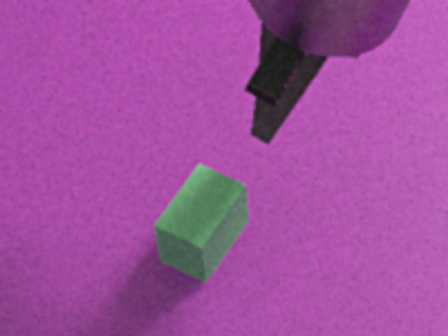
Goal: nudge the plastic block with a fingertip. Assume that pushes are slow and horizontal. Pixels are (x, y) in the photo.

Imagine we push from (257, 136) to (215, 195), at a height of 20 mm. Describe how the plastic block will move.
It slides along with almost no turn.

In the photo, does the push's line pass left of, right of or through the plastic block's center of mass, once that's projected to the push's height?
Through it

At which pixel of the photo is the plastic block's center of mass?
(202, 223)

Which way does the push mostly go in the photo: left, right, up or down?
down
